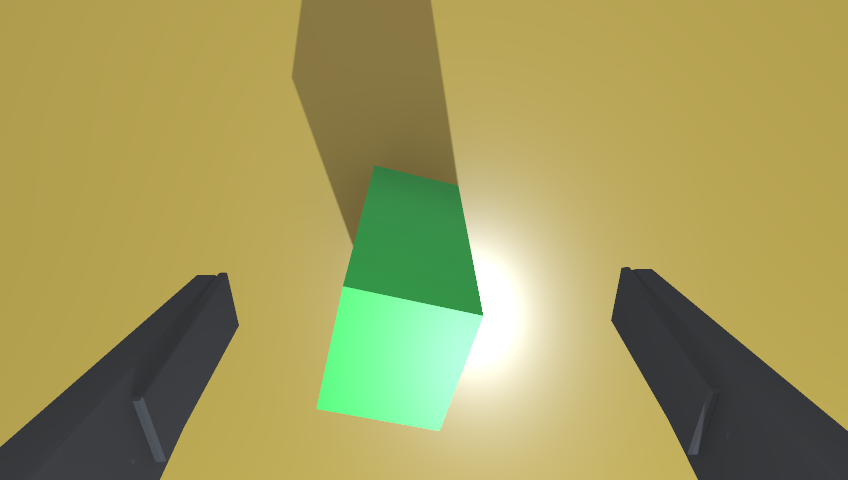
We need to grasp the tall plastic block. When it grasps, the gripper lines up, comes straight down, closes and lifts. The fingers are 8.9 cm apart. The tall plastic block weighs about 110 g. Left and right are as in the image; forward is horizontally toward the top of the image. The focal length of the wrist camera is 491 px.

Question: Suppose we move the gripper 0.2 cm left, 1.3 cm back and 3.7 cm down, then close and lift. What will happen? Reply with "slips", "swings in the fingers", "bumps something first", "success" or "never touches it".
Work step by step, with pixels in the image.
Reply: Open fingertips: (274, 268) and (559, 264)
Their height above the table: 5.4 cm
Way in: clear.
The fingers overlap it by 3.5 cm from their tips.
Width at the pads: 3.9 cm
Once gripped, the pads press on it about 5° from head-on.
Weight: about 110 g
Center of mass: (401, 275), 0.9 cm horizontally from the middle of where it's gripped
The pads can hold that.
Answer: success

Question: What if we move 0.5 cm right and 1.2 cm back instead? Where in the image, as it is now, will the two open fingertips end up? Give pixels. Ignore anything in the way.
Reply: (263, 338) and (627, 333)

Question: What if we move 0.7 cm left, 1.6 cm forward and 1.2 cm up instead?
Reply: (161, 263) and (614, 257)

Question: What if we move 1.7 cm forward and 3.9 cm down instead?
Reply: (269, 174) and (577, 170)
